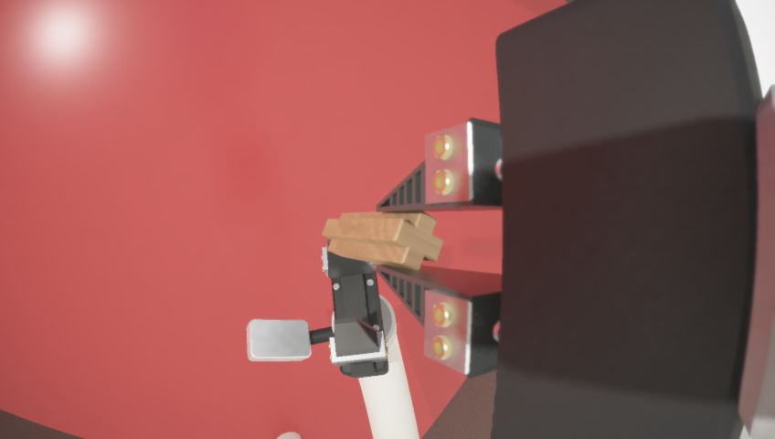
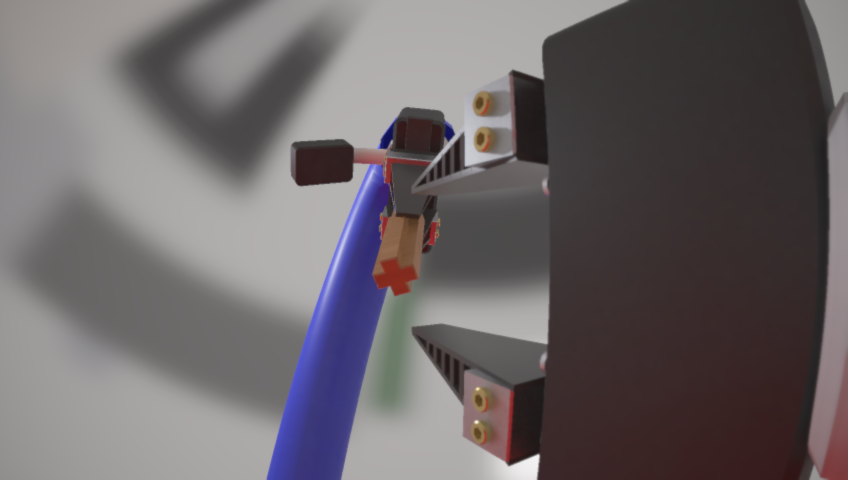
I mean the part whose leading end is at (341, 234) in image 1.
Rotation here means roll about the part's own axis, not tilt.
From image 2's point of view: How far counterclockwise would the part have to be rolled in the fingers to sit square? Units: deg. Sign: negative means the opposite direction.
-24

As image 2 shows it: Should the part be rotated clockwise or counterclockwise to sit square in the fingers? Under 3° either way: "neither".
Clockwise

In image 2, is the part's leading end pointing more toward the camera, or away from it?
Toward

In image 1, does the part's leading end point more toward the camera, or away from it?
Away
